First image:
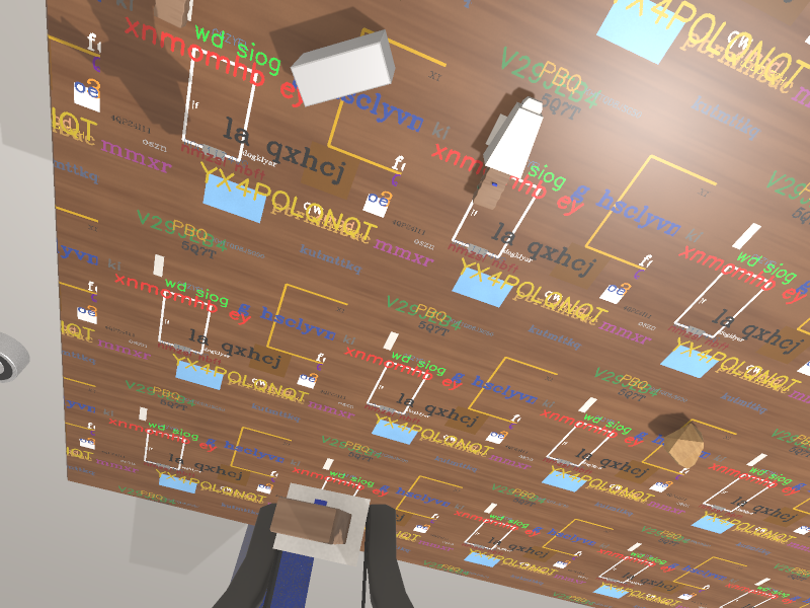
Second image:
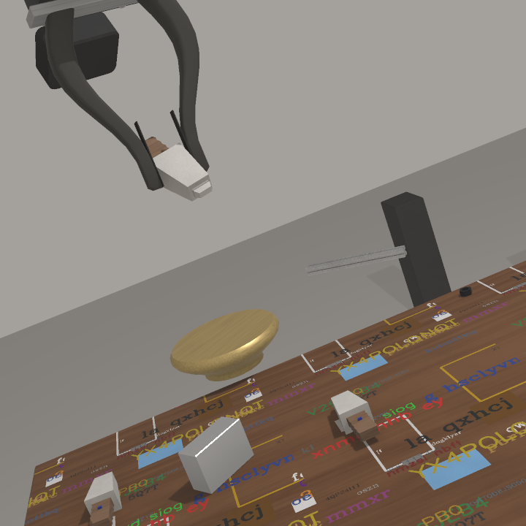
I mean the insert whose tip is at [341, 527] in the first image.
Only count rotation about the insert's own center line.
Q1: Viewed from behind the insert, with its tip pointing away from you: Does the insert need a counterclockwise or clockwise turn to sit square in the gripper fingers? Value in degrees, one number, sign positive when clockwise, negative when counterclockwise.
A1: -11
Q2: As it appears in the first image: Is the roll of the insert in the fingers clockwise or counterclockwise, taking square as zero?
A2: Clockwise
